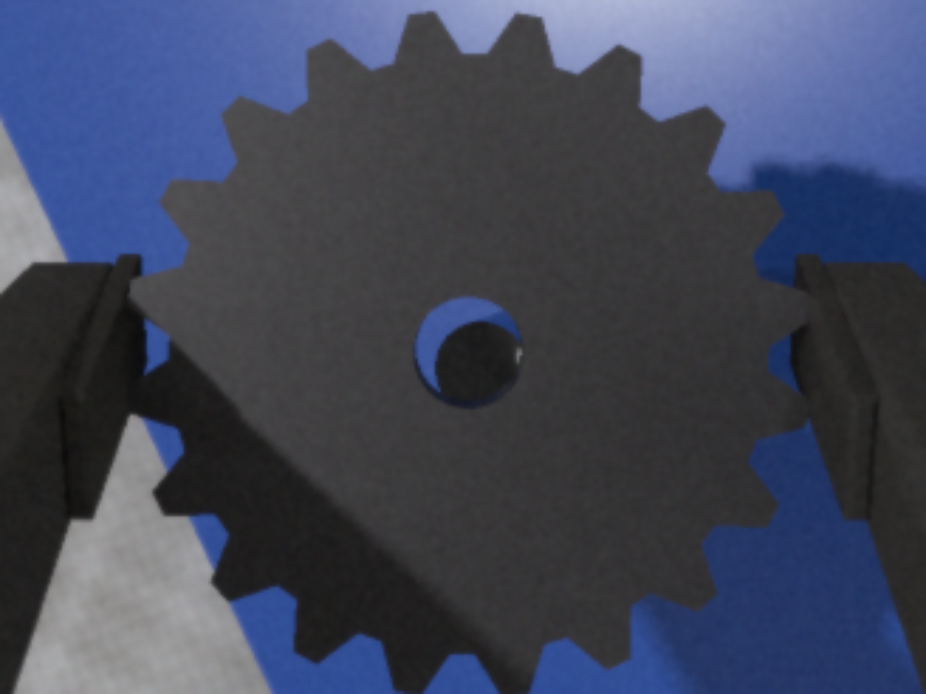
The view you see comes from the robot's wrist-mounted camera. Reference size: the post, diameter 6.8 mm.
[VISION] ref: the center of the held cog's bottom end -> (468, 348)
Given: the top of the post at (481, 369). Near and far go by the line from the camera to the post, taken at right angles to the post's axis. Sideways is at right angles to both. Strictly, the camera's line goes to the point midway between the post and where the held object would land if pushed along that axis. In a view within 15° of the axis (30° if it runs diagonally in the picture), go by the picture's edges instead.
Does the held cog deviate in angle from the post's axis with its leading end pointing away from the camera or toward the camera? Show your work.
Leading end at (468, 348)
10 mm back along its center line: (468, 354)
If it were straight, that would be at (426, 365)
The difference has a component of 40.9 px toward the camera
At about 15.34 px/mm, that's 40.9 / 15.34 = 2.7 mm
Its rear end leans asin(2.7 / 10) = 16° that way, so its leading end points away from the camera
=> away

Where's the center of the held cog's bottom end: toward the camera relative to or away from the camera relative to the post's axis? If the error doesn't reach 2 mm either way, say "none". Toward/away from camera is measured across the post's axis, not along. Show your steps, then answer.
Leading end at (468, 348), post at (481, 369)
Gap along the axis ≈ 6.0 mm
Pushed straight on, it lands at (490, 338)
Its miss has a component of 20.9 px toward the camera
Scale that way ≈ 13.78 px/mm
Offset = 20.9 / 13.78 = 1.5 mm
=> none

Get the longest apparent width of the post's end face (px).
97

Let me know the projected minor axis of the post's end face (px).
92

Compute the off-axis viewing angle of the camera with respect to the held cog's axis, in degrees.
2

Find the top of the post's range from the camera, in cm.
14.9 cm

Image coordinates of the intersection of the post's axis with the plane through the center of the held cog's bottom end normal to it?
(458, 380)
